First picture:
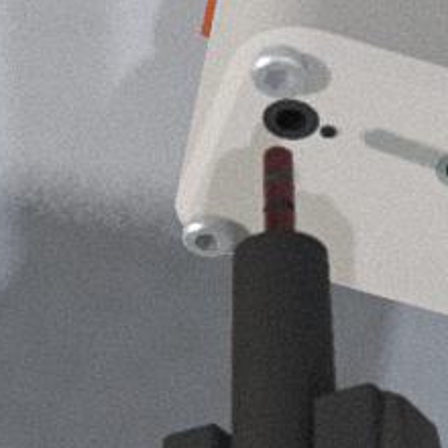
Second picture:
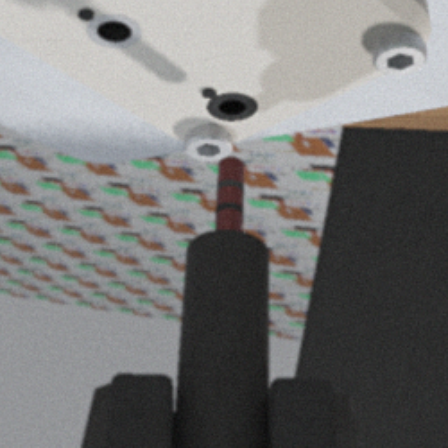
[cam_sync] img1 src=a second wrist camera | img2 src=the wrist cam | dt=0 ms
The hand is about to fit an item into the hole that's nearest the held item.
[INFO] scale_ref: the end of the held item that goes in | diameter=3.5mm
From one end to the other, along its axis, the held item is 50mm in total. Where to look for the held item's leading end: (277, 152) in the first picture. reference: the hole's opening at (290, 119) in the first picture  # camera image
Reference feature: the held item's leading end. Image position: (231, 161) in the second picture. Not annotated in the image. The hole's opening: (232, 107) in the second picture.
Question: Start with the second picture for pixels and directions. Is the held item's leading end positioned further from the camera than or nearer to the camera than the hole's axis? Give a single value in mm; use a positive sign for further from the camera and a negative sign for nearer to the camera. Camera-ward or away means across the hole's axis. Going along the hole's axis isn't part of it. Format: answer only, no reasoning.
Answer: +2.0

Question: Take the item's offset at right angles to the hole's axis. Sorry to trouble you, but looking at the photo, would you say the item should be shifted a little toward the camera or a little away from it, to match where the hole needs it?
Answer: toward
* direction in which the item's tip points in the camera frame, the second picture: [0.06, -0.69, 0.72]

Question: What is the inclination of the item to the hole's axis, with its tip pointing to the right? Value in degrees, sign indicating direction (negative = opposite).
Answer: +3

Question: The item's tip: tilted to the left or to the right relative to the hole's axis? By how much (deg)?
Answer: 3° right

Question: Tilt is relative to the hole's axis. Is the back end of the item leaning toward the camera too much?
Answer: Yes
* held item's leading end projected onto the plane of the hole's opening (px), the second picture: (230, 115)
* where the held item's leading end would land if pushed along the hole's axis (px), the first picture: (283, 108)
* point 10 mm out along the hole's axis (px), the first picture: (283, 182)
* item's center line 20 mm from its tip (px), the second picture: (226, 297)
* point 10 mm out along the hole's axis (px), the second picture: (233, 172)
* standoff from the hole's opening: 7.2 mm

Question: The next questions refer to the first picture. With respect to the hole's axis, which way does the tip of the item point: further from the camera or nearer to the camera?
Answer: nearer

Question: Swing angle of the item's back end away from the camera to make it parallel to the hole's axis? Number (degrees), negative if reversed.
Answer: -4
